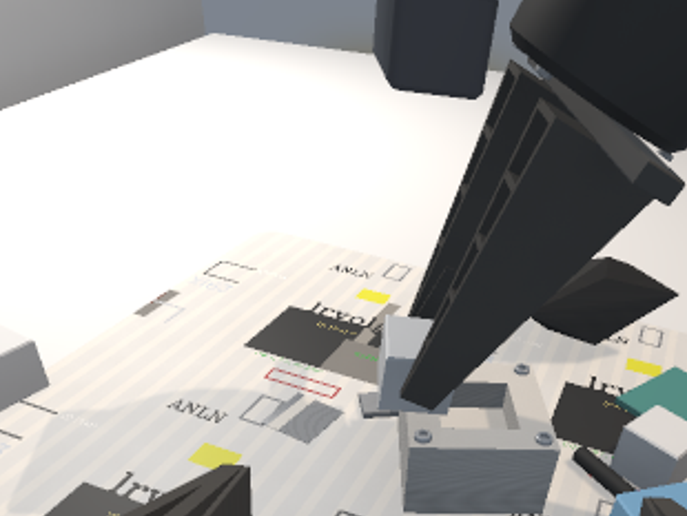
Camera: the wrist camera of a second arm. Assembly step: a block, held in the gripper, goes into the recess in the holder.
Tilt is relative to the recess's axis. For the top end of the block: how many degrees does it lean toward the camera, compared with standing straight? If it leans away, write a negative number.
+5°

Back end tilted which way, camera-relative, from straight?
Toward the camera.

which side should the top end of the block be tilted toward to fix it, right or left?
left

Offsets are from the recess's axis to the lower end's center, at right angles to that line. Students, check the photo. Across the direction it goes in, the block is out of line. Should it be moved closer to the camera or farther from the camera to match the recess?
Farther

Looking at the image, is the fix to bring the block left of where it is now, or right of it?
The fix is to bring it right.

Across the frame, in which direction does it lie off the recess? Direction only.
left

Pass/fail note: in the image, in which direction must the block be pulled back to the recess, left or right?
Right
